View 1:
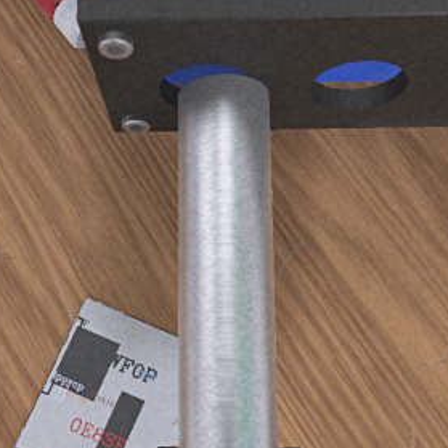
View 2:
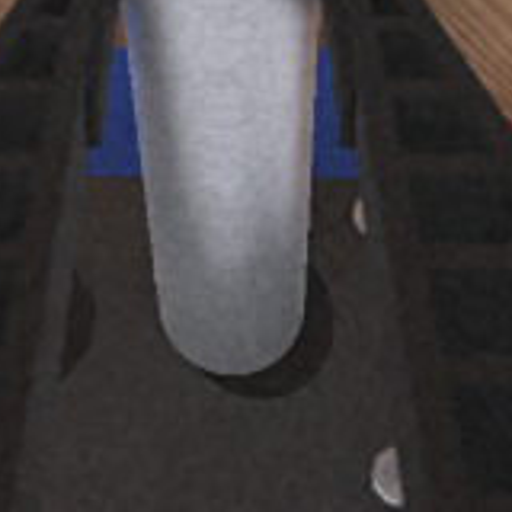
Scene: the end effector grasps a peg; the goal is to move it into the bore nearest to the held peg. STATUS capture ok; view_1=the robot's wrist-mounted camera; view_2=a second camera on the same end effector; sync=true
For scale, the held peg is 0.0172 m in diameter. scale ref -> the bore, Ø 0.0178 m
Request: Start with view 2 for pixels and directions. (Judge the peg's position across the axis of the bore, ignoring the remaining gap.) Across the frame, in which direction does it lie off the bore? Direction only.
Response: left
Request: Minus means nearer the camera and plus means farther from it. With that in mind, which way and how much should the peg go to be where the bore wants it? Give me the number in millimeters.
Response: -2 mm
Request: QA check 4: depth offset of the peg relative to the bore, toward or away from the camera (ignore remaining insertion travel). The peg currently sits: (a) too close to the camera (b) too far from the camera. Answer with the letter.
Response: b
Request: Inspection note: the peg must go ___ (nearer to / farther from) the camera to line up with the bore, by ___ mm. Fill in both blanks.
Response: Nearer to, 2 mm
